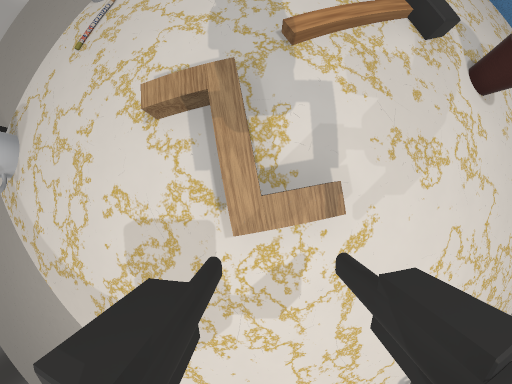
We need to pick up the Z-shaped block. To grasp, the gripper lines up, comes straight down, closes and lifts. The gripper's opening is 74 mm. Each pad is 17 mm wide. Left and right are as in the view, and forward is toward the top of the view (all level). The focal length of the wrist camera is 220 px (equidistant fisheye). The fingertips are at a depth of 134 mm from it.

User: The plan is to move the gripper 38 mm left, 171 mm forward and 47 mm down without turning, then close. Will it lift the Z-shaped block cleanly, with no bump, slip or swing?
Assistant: No
